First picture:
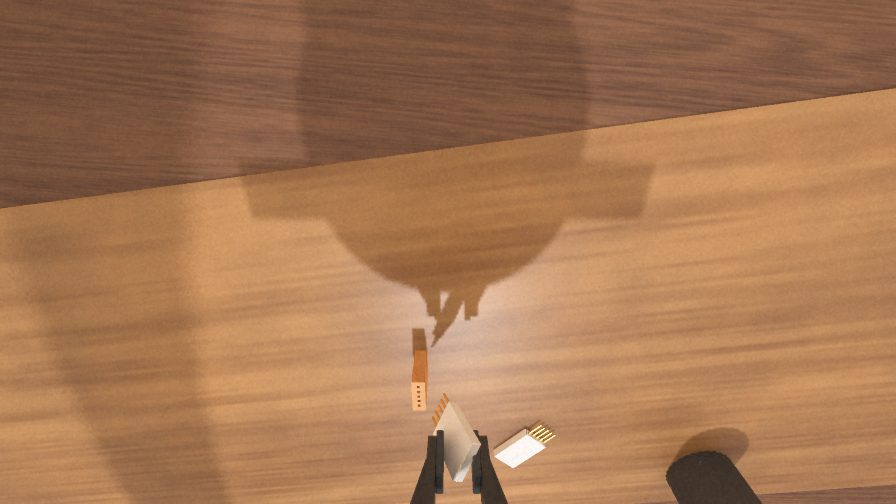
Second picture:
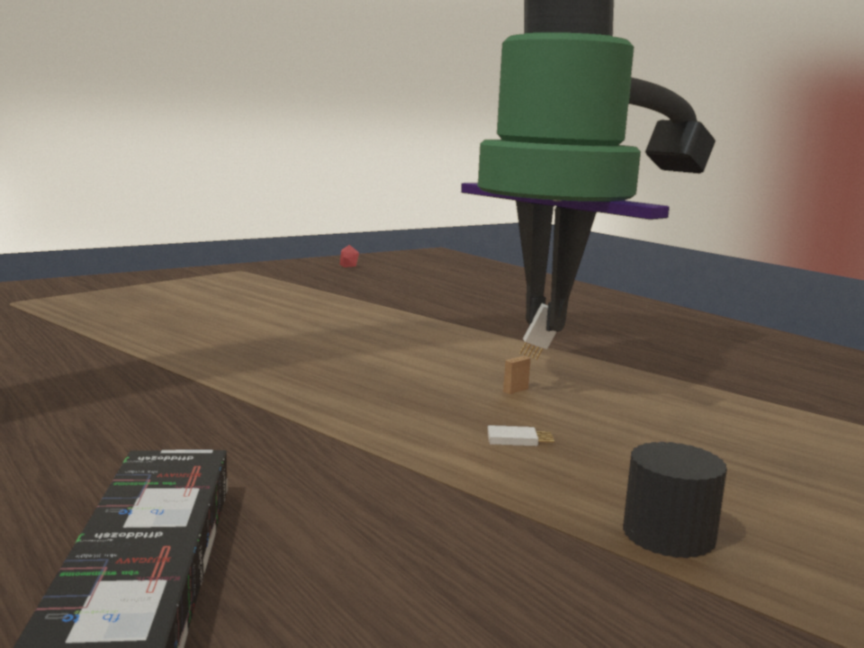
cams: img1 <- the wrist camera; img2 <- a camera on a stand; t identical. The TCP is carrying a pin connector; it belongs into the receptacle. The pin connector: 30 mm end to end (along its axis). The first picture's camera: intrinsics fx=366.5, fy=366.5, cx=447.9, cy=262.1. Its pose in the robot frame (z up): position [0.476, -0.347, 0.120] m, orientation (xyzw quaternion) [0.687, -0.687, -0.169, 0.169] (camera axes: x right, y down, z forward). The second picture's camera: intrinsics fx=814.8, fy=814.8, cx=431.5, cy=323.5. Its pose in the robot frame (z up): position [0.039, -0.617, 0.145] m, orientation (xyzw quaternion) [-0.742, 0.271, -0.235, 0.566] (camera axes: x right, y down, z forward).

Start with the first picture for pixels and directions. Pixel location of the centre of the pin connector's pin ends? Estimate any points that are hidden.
(438, 405)

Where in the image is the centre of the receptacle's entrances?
(418, 396)

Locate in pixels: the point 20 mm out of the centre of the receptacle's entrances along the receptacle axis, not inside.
(414, 442)

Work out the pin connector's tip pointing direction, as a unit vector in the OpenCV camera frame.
[-0.32, -0.24, 0.92]

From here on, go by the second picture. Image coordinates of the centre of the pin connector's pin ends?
(528, 356)

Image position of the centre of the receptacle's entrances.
(518, 359)

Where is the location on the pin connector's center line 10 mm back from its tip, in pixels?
(536, 341)

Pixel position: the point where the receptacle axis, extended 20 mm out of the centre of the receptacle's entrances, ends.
(520, 323)

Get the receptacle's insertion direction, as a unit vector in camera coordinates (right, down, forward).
[-0.04, 0.97, 0.25]

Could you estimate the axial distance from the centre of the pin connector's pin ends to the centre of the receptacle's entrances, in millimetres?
3.5

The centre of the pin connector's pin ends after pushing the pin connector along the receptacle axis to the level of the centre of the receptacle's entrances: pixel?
(527, 362)

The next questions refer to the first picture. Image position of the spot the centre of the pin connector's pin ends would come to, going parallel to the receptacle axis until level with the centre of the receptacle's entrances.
(438, 398)

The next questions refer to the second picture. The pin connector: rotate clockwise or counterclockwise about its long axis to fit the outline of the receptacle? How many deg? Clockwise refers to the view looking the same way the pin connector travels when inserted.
29° counterclockwise

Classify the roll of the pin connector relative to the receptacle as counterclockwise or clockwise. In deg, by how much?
29° clockwise

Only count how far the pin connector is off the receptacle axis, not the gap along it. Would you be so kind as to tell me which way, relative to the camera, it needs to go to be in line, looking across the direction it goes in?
Away from the camera

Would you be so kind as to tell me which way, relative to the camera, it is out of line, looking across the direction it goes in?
Toward the camera

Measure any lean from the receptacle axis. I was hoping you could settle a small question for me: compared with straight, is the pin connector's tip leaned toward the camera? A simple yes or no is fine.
No

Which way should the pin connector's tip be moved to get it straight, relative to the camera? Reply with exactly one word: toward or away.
toward

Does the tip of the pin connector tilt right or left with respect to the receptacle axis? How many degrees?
23° left

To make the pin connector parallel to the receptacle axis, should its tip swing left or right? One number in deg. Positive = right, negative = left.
23

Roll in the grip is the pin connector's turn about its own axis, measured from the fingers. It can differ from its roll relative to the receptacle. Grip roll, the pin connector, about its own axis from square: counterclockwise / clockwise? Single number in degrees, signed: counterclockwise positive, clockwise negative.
-26

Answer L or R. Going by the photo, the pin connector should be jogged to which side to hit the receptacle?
L

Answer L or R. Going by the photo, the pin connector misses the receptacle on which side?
R

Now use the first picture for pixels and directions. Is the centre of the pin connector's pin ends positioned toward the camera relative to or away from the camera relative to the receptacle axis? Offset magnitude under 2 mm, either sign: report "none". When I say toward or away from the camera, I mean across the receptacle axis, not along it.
none
